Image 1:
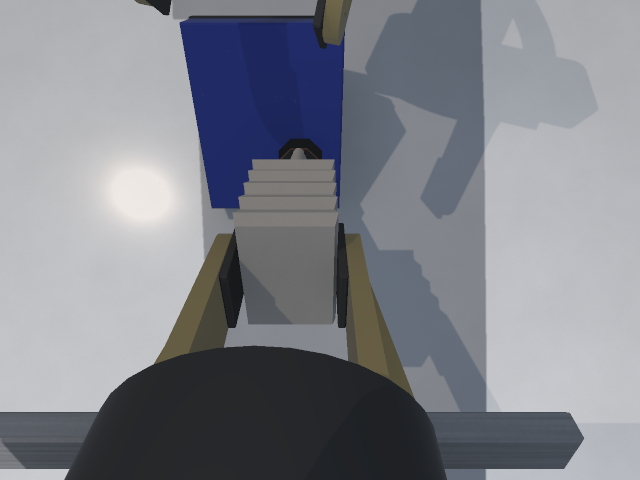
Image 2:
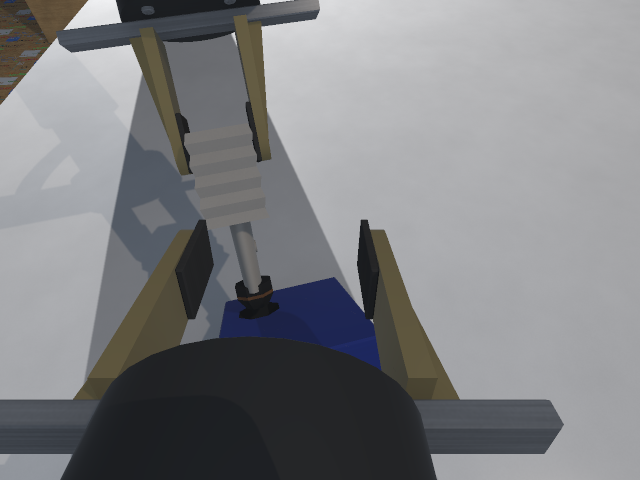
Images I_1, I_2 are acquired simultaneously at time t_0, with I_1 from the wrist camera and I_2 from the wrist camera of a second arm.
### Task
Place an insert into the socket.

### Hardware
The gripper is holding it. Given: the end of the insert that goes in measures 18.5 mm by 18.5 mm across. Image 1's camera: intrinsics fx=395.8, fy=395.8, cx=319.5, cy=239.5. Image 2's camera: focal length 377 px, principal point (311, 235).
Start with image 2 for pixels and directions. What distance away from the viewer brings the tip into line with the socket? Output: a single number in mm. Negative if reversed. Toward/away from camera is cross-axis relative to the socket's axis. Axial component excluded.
0.0
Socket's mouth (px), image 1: (300, 159)
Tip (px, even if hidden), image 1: (300, 161)
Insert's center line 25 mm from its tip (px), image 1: (297, 184)
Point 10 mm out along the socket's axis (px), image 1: (299, 167)
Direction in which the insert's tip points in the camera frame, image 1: [0.00, -0.56, 0.83]
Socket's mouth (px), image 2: (259, 310)
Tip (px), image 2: (258, 304)
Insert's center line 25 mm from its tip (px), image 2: (248, 259)
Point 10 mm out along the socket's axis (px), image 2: (255, 292)
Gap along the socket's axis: 3.0 mm
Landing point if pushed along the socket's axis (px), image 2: (259, 310)
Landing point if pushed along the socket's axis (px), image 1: (300, 159)
